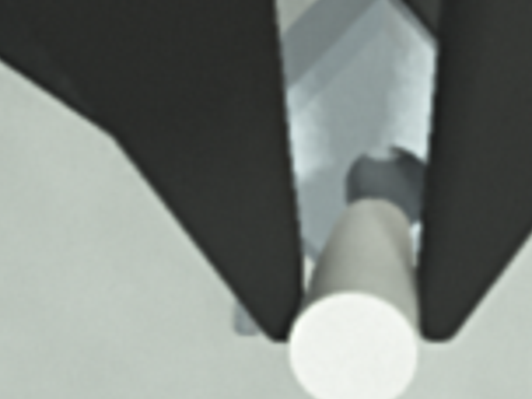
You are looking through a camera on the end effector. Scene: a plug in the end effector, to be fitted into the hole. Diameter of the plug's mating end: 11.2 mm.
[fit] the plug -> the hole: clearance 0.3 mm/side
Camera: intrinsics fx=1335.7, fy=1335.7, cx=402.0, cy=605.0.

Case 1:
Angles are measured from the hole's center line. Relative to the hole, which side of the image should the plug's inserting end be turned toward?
Left
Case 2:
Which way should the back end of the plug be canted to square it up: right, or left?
It should be canted right.
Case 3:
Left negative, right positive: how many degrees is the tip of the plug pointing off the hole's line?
4°
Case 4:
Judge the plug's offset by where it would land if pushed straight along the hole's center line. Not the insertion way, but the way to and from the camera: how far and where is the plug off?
5.6 mm too close to the camera
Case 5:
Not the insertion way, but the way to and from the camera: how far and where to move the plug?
5.6 mm farther from the camera
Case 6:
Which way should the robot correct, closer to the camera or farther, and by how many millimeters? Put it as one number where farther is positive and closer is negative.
+5.6 mm
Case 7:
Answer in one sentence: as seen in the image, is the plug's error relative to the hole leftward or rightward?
Its error is leftward.
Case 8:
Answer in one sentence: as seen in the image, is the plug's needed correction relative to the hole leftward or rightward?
Its needed correction is rightward.
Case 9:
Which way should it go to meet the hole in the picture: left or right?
Right
